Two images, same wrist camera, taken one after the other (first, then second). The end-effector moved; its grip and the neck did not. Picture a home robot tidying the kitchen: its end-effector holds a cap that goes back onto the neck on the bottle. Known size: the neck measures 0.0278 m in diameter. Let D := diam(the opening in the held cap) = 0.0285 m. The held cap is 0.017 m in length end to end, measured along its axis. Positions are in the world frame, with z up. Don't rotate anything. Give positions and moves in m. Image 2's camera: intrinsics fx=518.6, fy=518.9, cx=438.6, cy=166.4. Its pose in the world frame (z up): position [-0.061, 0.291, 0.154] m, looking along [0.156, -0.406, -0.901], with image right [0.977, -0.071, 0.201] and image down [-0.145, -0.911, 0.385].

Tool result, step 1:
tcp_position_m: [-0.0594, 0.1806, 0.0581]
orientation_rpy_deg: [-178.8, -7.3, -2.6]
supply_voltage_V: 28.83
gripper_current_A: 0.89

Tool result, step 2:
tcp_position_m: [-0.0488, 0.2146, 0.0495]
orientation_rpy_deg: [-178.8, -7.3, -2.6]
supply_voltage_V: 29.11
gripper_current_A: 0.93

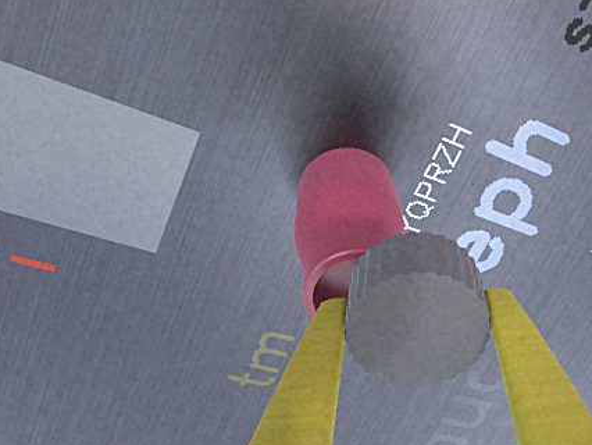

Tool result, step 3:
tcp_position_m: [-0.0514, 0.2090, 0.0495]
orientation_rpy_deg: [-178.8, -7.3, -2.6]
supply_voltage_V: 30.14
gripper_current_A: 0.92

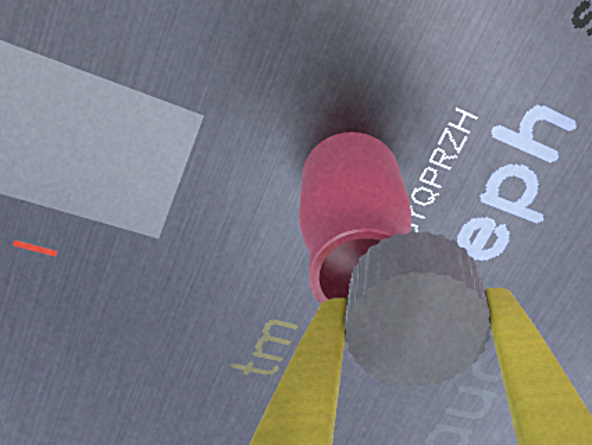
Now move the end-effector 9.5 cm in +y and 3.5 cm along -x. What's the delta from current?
[-0.0350, 0.0950, 0.0000]
